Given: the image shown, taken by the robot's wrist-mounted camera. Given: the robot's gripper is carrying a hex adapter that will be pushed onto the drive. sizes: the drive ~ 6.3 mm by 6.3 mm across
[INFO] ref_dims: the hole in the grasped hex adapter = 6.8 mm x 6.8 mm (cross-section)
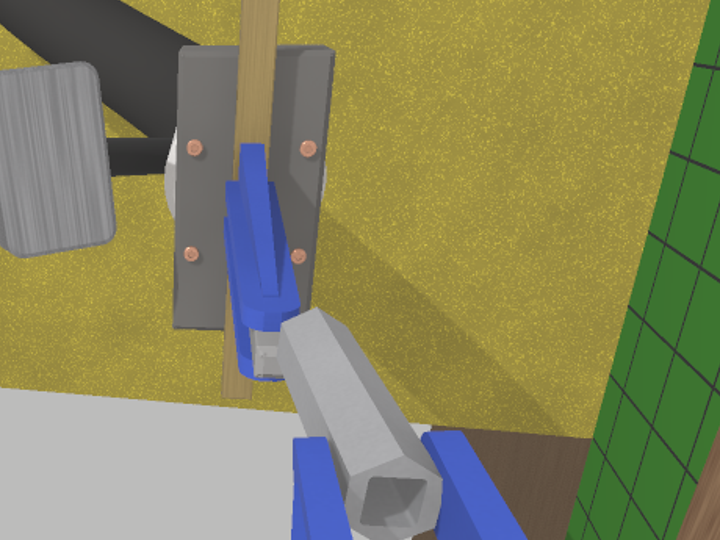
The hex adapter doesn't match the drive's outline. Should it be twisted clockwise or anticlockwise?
anticlockwise
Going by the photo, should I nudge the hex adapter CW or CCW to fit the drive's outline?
Nudge it 3° CCW.
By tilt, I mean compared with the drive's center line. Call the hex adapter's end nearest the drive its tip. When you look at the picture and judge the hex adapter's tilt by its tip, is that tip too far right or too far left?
The tip is too far left.
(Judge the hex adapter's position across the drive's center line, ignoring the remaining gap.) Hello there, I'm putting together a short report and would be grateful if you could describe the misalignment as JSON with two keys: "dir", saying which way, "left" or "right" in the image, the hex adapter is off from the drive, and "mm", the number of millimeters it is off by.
{"dir": "right", "mm": 7.1}
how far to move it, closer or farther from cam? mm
farther, 4.6 mm
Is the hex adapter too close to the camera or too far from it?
Too close
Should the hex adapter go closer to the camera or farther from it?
Farther
